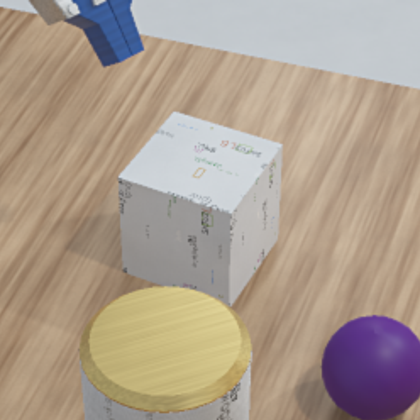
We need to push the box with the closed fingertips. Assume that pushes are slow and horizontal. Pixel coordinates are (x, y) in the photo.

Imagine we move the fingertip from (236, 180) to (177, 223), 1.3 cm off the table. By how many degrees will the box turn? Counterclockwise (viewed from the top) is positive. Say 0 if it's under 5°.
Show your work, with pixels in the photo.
In the photo, it goes mostly left.
The center of mass is at (201, 209). Projected to the push's height, it's at (201, 237).
The push's line passes above the center of mass.
Pushing left, above the center of mass, turns it counterclockwise.
Answer: 48
